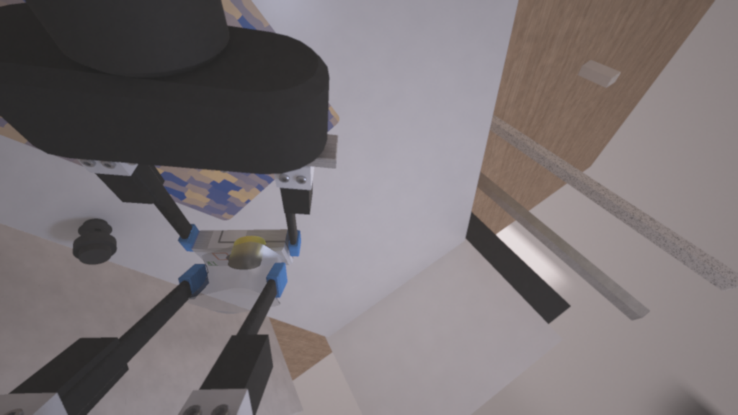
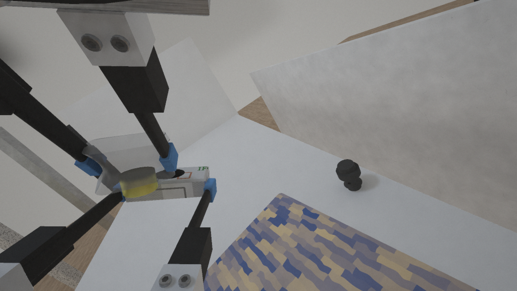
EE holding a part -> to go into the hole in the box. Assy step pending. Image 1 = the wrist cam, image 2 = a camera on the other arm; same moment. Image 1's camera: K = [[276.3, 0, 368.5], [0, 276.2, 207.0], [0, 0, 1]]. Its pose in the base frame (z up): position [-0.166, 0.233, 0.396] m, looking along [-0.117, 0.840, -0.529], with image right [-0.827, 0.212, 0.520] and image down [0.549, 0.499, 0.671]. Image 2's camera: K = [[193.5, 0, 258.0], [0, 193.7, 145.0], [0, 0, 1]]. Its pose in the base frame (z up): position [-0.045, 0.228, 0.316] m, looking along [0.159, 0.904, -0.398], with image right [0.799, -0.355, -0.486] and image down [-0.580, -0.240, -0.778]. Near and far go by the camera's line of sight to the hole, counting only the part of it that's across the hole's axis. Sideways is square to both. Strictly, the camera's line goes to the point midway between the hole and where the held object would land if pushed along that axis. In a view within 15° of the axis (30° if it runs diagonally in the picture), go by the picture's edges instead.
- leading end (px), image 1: (250, 242)
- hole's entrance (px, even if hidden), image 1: (244, 259)
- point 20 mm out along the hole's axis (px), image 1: (236, 285)
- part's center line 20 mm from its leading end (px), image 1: (242, 271)
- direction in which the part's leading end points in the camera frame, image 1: [-0.02, -0.81, 0.59]
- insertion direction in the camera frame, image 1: [-0.02, -0.81, 0.59]
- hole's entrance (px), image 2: (169, 173)
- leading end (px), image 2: (141, 191)
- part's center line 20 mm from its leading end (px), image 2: (135, 166)
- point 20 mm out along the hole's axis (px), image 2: (165, 152)
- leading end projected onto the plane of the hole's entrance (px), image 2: (141, 191)
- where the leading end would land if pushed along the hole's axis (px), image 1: (250, 241)

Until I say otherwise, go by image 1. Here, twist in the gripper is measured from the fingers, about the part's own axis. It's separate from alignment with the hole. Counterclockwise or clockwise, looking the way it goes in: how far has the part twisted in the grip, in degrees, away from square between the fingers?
counterclockwise, 25.2 degrees

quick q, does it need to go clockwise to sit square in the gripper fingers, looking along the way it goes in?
yes

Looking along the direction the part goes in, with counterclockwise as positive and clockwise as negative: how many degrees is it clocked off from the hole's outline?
25.2°

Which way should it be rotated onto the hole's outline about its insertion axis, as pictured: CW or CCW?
CW

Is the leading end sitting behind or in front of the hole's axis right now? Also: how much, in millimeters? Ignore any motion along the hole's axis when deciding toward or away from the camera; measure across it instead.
28 mm in front

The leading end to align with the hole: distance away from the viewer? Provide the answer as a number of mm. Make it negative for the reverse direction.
28

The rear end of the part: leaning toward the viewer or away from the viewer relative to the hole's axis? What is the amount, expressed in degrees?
0.0°
